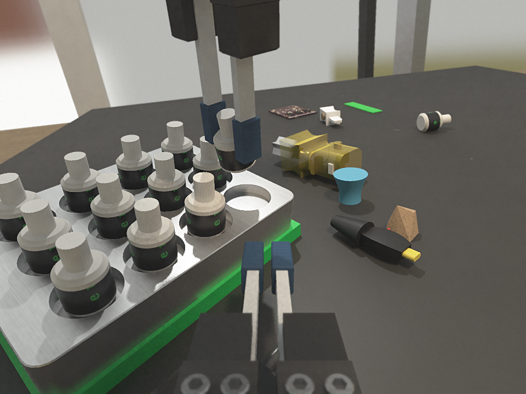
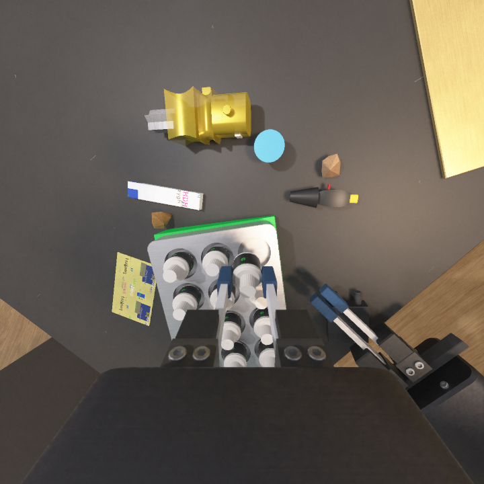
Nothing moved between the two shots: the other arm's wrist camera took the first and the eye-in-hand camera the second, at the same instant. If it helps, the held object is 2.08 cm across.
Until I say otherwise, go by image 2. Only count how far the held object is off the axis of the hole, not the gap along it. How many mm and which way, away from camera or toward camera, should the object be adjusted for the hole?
1.1 mm toward the camera.
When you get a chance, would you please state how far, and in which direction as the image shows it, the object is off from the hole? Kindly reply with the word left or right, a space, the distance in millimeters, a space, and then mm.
left 6.7 mm
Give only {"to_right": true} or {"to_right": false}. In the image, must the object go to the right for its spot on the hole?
{"to_right": true}
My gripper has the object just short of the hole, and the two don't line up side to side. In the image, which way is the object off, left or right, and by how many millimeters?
Left, 6.7 mm
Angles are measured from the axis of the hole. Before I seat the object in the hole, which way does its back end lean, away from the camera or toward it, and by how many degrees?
Away from the camera, by 15 degrees.
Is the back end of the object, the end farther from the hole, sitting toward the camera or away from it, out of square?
Away from it
